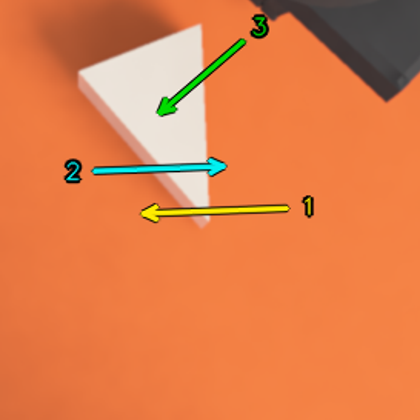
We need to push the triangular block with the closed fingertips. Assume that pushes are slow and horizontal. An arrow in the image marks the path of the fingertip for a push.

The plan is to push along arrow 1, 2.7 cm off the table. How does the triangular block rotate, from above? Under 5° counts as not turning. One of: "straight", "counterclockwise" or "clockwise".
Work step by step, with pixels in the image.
The push goes from (286, 208) to (144, 213).
In the image, it goes mostly left.
The center of mass is at (160, 112). Projected to the push's height, it's at (161, 108).
The push's line passes below the center of mass.
Pushing left, below the center of mass, turns it clockwise.
Answer: clockwise
